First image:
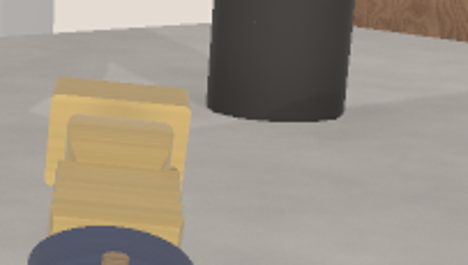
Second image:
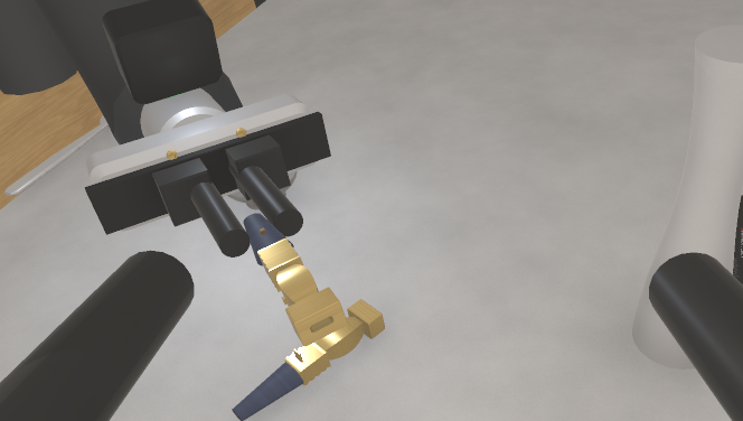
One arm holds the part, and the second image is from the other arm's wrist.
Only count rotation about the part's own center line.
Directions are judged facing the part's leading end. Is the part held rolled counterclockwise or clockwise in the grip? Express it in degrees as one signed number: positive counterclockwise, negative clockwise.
5

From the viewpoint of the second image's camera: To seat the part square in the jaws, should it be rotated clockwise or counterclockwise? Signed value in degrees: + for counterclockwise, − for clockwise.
-5

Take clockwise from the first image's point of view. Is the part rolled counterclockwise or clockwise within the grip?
Clockwise
